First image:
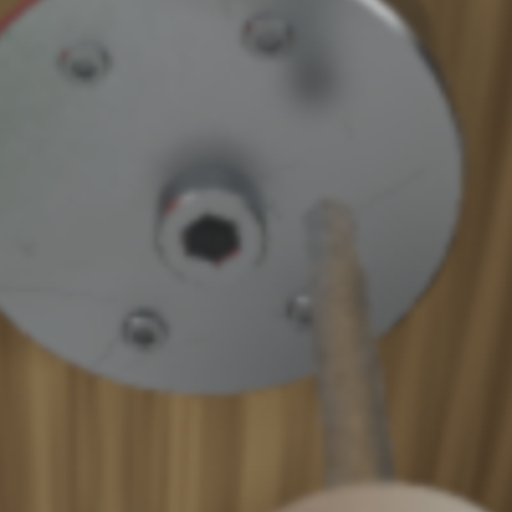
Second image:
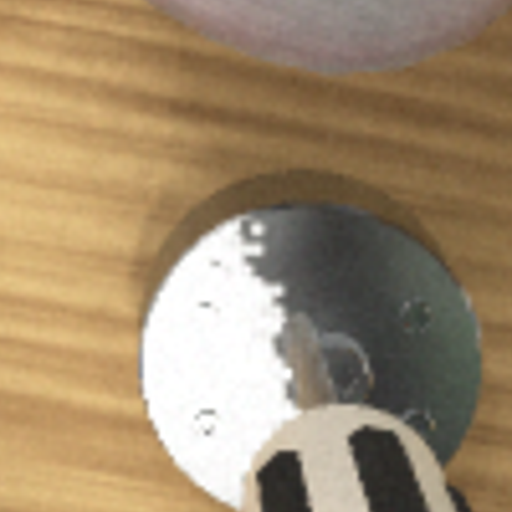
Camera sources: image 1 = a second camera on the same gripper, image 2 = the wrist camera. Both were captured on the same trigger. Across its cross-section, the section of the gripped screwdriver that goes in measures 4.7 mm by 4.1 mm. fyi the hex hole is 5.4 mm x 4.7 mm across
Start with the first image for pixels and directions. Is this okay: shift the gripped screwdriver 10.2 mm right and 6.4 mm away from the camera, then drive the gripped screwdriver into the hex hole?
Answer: Not yet. That move goes the wrong way. Roll the gripped screwdriver 9° clockwise, as seen from its rear end. Shift the gripped screwdriver 10.2 mm left and 6.4 mm away from the camera. Then push it straight in.
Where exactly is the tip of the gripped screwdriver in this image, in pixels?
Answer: [329, 218]
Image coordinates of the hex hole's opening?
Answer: [211, 240]
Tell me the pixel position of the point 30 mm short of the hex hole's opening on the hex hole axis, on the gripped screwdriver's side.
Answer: [211, 444]
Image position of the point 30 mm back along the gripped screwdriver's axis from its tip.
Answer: [356, 441]
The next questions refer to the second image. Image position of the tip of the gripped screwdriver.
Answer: [296, 327]
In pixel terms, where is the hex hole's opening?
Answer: [334, 380]
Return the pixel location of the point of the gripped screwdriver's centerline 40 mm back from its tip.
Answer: [335, 469]
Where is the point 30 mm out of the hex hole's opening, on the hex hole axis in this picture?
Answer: [362, 486]
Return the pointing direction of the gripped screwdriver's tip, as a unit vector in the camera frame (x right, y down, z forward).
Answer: [0.07, -0.14, 0.99]
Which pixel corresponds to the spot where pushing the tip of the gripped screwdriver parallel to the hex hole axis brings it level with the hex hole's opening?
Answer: [291, 305]
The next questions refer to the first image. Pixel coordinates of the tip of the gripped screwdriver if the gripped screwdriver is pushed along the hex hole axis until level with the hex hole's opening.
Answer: [324, 172]
